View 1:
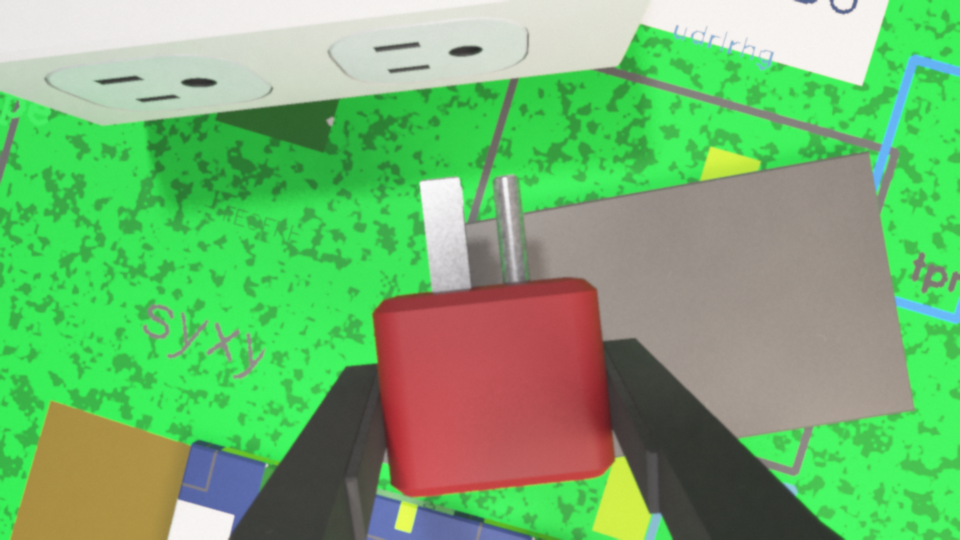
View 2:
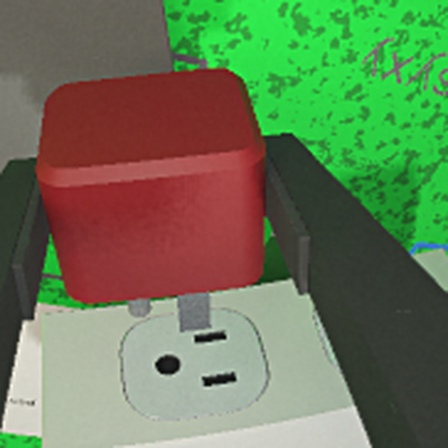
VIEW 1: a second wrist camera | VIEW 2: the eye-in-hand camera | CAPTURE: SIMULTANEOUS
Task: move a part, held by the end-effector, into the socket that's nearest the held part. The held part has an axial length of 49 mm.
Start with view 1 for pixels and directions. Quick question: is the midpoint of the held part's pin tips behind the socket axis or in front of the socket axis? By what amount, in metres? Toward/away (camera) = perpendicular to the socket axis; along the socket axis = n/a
In front, 0.0015 m
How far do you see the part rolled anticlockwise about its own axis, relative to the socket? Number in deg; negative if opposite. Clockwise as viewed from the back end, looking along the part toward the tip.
-3
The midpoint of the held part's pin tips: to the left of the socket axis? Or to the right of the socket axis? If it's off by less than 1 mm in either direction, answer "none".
Right
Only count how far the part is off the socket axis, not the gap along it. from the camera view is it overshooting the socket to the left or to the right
to the right
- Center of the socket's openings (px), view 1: (432, 55)
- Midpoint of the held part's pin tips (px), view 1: (471, 180)
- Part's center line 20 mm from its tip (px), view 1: (483, 295)
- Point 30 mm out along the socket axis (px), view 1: (449, 226)
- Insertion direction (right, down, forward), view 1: [-0.10, -1.00, 0.00]
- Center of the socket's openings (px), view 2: (193, 361)
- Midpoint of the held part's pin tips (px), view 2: (167, 308)
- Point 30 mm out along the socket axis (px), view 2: (187, 277)
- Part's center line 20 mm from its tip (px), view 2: (160, 241)
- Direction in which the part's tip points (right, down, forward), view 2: [0.10, 0.86, 0.50]
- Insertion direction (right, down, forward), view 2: [0.09, 0.86, 0.50]
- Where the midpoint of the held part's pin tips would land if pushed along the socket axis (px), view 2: (173, 367)
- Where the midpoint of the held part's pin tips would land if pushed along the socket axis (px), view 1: (458, 50)
